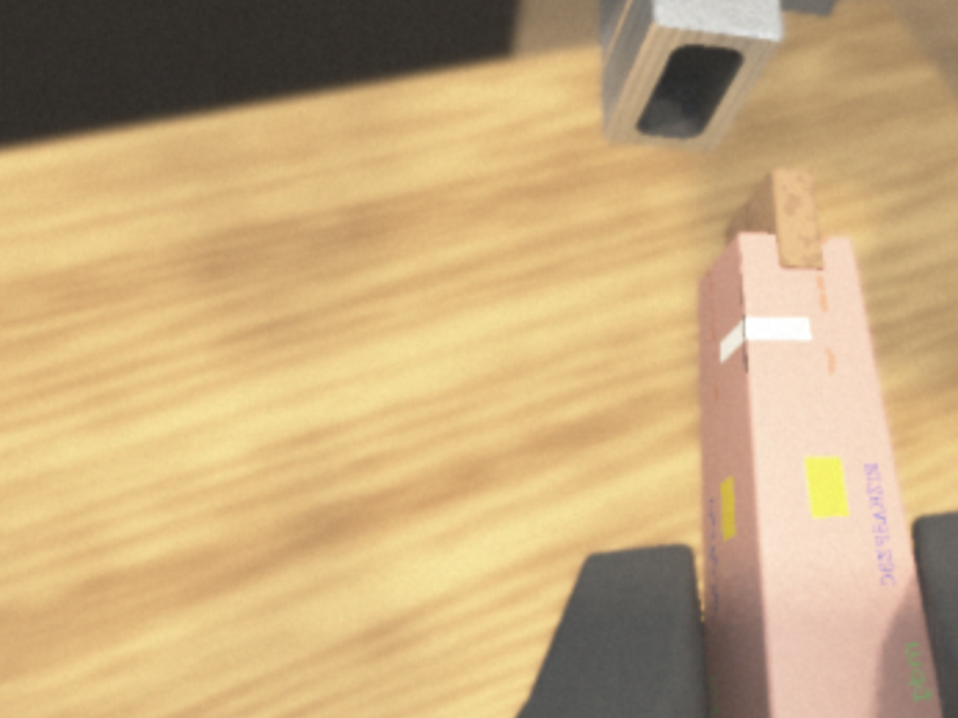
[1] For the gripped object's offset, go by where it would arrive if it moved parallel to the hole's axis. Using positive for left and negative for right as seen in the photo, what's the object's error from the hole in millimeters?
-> -6.1 mm

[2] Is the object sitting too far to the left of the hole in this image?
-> No

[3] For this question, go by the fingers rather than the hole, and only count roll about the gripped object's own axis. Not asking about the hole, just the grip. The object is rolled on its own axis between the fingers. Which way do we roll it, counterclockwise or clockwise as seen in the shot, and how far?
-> Counterclockwise, 22°

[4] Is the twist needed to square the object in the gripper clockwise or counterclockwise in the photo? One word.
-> counterclockwise

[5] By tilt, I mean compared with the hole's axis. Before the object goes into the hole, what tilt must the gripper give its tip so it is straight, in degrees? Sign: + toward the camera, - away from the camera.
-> -2°

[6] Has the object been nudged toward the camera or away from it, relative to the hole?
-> Away from it
